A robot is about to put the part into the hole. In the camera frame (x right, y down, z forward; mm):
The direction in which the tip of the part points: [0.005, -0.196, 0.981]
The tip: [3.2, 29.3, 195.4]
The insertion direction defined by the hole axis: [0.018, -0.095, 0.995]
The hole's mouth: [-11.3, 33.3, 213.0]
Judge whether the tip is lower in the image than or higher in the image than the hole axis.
Higher
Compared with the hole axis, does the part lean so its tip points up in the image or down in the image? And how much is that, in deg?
Up, 6°
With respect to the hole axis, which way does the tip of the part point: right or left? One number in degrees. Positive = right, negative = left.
-1
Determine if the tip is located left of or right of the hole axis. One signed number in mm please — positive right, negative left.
14.8
